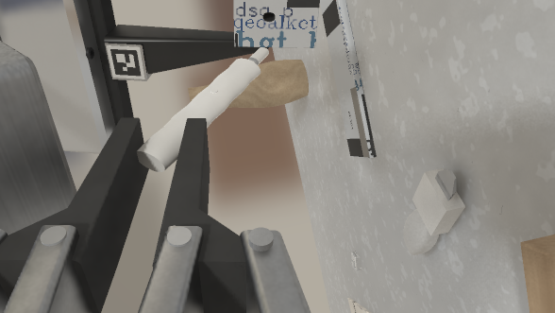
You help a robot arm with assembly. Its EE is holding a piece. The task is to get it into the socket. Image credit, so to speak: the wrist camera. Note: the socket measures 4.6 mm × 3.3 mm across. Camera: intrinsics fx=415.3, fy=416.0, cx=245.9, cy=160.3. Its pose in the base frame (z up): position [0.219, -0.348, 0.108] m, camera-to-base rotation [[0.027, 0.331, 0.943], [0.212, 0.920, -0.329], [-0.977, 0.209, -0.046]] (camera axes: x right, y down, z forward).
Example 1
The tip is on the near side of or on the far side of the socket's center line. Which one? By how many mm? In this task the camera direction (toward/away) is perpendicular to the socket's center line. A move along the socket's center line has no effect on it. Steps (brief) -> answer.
Tip at [264, 51], socket at [269, 17]
Gap along the axis ≈ 8.9 mm
Pushed straight in, it lands at [264, 42]
Its miss has a component of 25.6 px to the far side
Scale that way ≈ 2.51 px/mm
Offset = 25.6 / 2.51 = 10.2 mm
Answer: Far side, 10.2 mm
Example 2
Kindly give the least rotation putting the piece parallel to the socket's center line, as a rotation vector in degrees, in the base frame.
[-20, -14, 1]
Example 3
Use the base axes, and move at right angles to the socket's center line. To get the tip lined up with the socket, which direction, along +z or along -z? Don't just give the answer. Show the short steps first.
Move right ≈ 1.1 mm, along [0.02, 0.28, -0.96]
Move to the far side ≈ -10.2 mm, along [0.83, 0.53, 0.17]
z: 1.1 × -0.96 + -10.2 × 0.17 = -2.8 mm
Answer: -z
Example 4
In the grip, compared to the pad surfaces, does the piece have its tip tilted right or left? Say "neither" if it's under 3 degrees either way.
Right
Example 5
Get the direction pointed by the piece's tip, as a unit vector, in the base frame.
[0.43, -0.66, -0.61]
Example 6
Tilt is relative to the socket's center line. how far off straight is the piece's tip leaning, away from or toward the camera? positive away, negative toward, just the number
-6°
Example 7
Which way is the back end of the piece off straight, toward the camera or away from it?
Away from the camera, by 6°.
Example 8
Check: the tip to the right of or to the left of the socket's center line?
Left
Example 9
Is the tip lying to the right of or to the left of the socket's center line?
Left
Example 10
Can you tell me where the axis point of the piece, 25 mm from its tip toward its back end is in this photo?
[232, 81]
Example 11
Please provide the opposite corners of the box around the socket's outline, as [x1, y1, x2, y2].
[263, 12, 274, 21]
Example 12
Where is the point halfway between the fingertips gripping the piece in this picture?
[167, 145]
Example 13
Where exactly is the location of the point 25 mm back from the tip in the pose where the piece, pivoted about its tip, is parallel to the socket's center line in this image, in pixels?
[262, 80]
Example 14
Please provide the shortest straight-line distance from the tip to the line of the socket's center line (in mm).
10.3 mm
